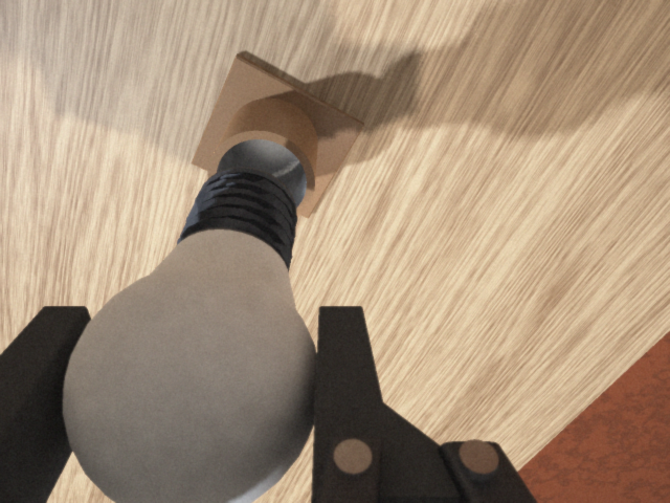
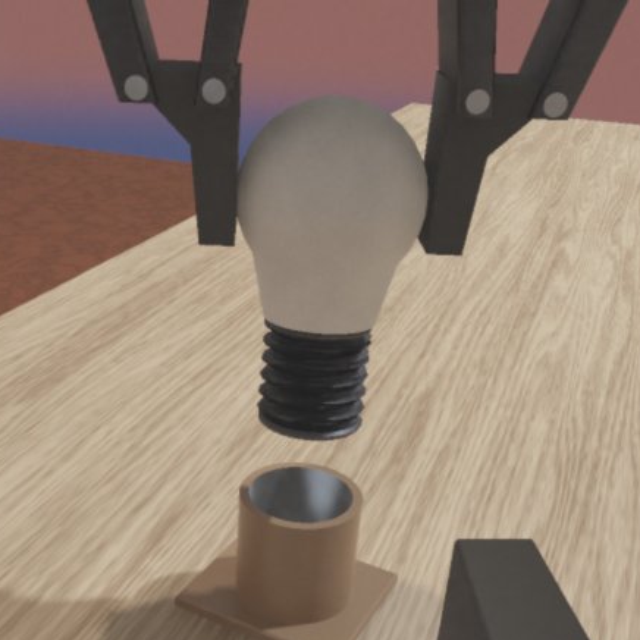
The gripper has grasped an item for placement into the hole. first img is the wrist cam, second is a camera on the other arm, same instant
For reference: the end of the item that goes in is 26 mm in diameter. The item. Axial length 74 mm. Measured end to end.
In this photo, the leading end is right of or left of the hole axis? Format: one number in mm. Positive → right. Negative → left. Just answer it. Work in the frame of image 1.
-1.5
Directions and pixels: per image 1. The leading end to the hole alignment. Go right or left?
right
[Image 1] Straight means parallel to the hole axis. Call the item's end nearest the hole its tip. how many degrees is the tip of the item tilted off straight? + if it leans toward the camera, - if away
+6°
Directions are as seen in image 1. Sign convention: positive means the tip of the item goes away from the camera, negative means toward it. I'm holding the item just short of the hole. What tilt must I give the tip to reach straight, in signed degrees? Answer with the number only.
6
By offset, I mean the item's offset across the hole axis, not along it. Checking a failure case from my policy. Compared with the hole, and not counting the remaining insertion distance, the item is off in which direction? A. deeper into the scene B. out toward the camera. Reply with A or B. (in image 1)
B
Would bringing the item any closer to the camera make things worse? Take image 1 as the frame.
Yes
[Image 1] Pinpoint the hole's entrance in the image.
(261, 182)
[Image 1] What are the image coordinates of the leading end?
(248, 207)
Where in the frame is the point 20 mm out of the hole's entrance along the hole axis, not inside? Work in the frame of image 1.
(252, 215)
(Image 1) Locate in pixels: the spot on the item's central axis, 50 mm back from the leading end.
(204, 369)
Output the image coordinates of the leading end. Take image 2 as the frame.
(308, 421)
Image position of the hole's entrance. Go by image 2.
(300, 493)
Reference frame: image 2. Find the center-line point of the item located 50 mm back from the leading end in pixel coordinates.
(329, 212)
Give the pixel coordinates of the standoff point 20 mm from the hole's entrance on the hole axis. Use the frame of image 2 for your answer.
(306, 425)
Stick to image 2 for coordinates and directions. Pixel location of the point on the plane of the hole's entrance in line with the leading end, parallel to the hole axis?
(302, 502)
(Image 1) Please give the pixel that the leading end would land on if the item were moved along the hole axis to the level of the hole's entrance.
(259, 169)
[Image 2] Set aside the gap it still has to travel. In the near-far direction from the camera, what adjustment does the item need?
Move it farther from the camera.
